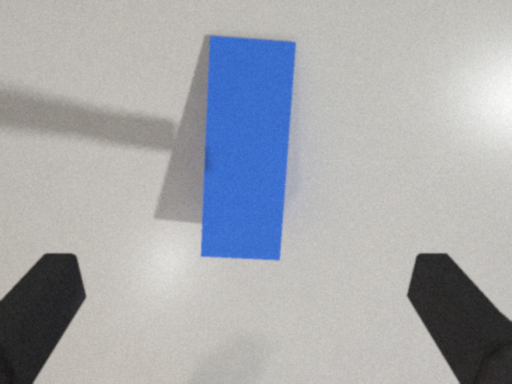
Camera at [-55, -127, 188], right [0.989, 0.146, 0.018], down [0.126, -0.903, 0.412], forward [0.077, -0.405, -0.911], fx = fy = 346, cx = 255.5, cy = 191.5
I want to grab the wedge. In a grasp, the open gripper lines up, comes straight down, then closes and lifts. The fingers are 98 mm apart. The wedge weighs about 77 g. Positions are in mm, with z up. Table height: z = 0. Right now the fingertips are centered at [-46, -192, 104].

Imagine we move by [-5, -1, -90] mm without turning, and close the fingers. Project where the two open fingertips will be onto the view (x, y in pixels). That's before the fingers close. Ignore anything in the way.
[146, 169] and [330, 169]

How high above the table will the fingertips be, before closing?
14 mm

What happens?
It's held firmly, and lifts cleanly.

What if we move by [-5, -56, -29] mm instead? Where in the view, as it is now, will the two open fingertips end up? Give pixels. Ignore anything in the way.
[106, 336] and [329, 335]
